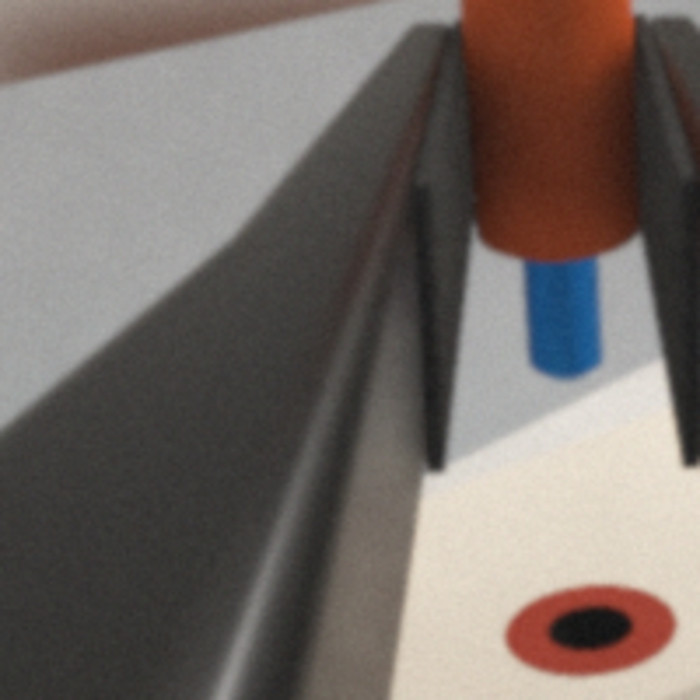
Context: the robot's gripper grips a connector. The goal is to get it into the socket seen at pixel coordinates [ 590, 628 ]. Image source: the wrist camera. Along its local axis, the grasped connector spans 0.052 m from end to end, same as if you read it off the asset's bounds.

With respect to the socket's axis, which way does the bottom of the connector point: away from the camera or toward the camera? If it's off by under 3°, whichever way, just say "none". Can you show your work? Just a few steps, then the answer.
If it were straight, the connector would be seen about 69° from end-on
It's seen about 62° from end-on
Its top leans 69 - 62 = 7° toward the camera, so its bottom points away from the camera
Answer: Away
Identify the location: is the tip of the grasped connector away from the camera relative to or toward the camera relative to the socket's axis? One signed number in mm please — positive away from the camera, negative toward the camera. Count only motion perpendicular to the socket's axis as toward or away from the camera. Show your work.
Bottom at (566, 368), socket at (590, 628)
Gap along the axis ≈ 14.2 mm
Pushed straight in, it lands at (586, 553)
Its miss has a component of 75.1 px away from the camera
Scale that way ≈ 7.09 px/mm
Offset = 75.1 / 7.09 = 10.6 mm
Answer: 10.6
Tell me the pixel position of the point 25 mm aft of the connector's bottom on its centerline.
(547, 37)
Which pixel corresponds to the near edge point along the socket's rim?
(592, 651)
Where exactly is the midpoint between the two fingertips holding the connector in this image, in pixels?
(552, 119)
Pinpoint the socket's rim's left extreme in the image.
(547, 632)
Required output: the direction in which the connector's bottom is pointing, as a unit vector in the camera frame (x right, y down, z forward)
[0.06, 0.97, 0.24]
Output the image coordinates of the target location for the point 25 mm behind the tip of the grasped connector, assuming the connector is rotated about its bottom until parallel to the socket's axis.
(530, 28)
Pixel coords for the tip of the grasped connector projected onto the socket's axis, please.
(568, 426)
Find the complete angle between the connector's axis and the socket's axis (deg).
8°
